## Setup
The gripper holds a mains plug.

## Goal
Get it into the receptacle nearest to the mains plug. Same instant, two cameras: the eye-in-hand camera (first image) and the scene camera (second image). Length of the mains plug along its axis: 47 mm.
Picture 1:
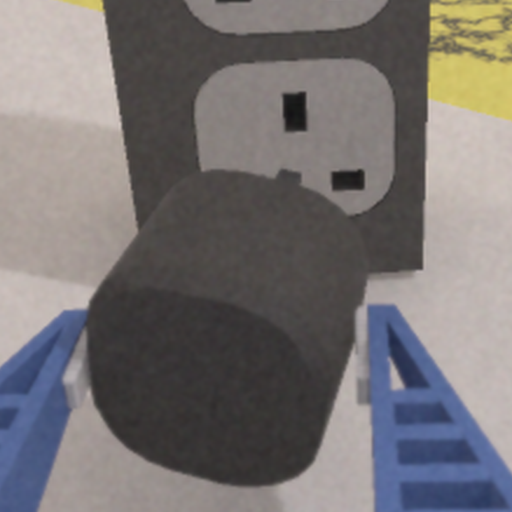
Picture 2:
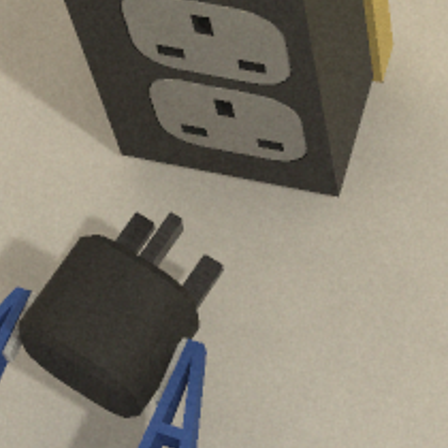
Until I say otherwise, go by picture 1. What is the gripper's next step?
Swing the mains plug's rear end 18° right, pivoting on its tip. Twist it 8° counterclockwise, as seen from its rear end. Move the mains plug 3.5 mm right. Then slide it straight in.
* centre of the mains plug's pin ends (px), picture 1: (286,222)
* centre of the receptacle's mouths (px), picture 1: (296,144)
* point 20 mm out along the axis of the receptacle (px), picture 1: (301,187)
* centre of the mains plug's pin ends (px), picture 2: (178,229)
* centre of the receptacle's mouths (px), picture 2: (227,121)
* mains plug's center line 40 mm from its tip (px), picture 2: (90,354)
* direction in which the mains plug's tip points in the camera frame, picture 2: [0.51, -0.76, 0.41]
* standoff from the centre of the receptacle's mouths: 33.9 mm
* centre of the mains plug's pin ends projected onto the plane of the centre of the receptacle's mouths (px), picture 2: (215,118)
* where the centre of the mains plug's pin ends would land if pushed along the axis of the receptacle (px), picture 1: (280,144)
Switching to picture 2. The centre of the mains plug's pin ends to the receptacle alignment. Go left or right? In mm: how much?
right, 3.5 mm
